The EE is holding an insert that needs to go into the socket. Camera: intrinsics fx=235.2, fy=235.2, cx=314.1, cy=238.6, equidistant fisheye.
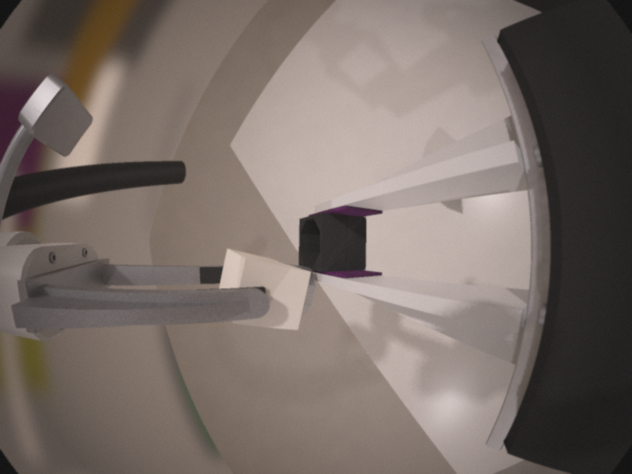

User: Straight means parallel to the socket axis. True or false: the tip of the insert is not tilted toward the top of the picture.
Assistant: True
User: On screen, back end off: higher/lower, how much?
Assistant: Higher, 12°
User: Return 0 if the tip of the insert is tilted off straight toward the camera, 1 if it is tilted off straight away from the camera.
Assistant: 1
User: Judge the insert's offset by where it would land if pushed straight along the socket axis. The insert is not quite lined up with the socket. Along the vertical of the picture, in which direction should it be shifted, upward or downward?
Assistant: Upward
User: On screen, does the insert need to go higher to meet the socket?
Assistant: Yes
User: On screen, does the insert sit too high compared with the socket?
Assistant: No
